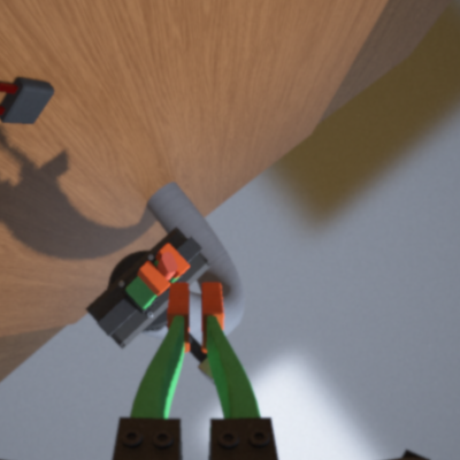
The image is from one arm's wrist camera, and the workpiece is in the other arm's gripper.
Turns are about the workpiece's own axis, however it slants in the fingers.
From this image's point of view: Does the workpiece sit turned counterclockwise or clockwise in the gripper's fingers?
clockwise
